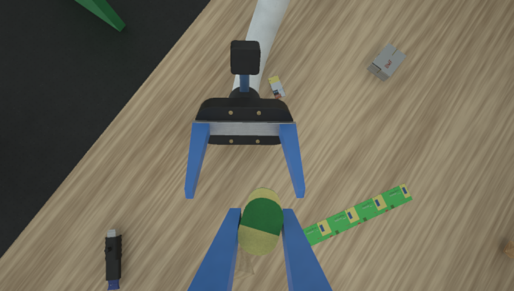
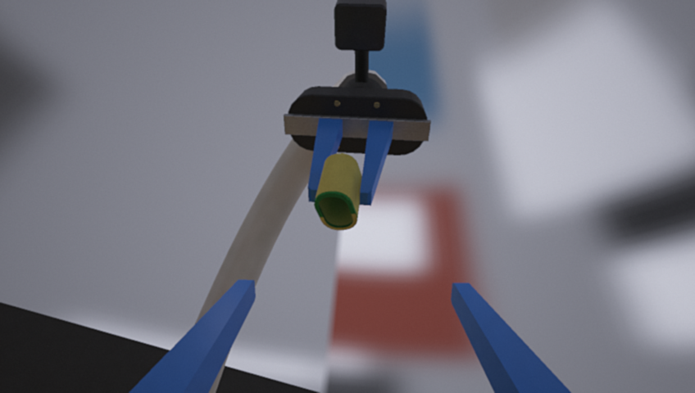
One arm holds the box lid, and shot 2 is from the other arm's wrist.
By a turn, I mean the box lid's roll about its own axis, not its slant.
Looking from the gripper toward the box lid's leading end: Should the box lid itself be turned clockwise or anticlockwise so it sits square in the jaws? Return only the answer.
anticlockwise
